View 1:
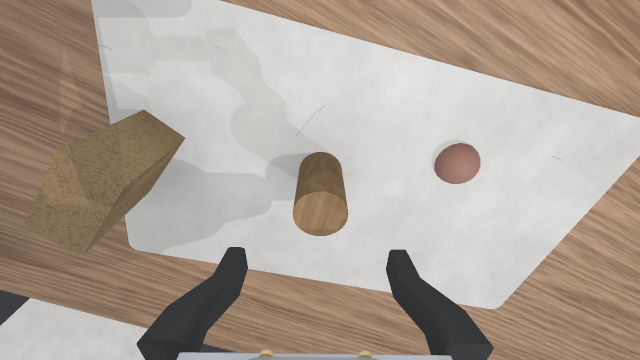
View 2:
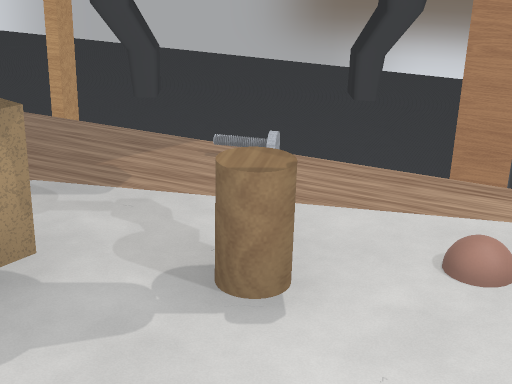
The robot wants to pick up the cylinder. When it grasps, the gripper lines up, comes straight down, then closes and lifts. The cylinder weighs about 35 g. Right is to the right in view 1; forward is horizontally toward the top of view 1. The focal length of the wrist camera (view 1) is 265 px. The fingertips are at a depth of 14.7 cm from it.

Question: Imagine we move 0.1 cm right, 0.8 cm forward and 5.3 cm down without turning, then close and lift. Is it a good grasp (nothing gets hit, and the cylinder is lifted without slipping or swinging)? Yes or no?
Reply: Yes
